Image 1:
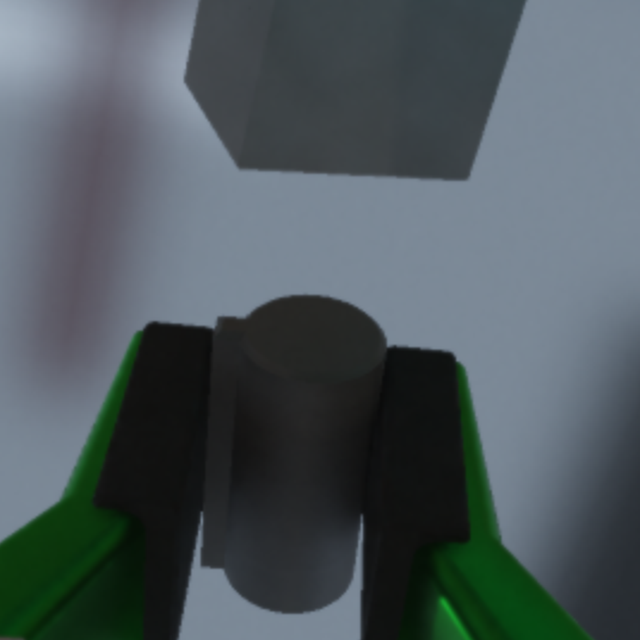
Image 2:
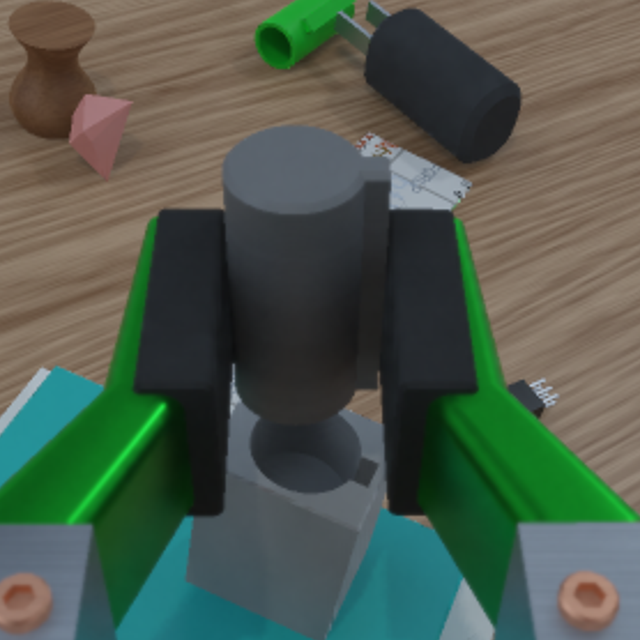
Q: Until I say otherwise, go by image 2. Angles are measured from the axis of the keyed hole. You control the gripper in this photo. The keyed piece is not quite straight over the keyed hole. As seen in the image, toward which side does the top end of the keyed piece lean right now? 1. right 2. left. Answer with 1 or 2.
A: 2
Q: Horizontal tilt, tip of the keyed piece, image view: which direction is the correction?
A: Left
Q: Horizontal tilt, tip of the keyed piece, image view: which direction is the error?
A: Right
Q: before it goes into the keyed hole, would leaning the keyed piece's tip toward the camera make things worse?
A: yes
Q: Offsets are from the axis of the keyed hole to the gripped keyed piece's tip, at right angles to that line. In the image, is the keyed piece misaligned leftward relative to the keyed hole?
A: Yes
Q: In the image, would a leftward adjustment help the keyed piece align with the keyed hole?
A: No
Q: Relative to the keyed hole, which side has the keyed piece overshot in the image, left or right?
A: Left
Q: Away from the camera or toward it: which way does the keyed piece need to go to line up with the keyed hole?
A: away
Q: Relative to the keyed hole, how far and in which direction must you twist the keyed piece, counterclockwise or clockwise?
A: Twist it 23° clockwise.
